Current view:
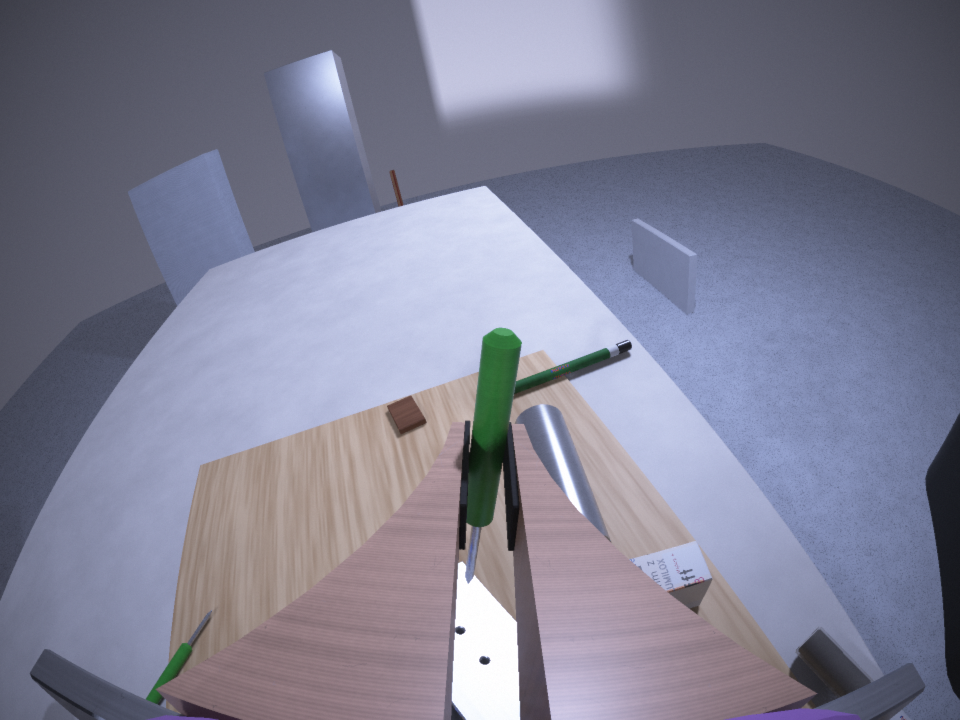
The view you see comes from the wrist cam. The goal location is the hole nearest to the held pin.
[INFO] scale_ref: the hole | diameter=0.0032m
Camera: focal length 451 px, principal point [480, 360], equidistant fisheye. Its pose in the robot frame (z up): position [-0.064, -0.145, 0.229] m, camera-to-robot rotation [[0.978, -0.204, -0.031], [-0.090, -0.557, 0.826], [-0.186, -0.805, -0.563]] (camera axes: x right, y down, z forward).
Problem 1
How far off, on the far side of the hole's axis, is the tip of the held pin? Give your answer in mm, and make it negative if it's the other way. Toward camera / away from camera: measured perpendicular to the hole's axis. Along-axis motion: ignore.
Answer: 0
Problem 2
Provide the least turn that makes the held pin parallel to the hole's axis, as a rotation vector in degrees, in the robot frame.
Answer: [-2, -2, 1]
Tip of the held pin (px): [468, 583]
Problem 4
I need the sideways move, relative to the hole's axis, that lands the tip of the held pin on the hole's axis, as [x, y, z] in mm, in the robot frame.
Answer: [-1.5, 0.3, 0.3]
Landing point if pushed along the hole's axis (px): [464, 630]
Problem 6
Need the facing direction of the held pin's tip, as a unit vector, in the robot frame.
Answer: [-0.29, -0.12, -0.95]
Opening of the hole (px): [460, 630]
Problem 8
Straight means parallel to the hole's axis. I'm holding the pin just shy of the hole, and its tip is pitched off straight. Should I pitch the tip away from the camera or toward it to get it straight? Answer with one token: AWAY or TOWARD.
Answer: TOWARD
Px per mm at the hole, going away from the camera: 2.2
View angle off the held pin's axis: 35 deg
